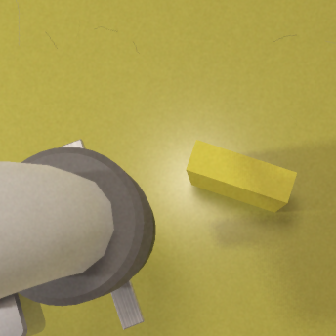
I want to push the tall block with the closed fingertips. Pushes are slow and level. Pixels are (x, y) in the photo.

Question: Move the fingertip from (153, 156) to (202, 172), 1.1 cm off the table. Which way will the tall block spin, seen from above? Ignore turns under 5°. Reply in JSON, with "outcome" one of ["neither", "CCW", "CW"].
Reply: {"outcome": "neither"}
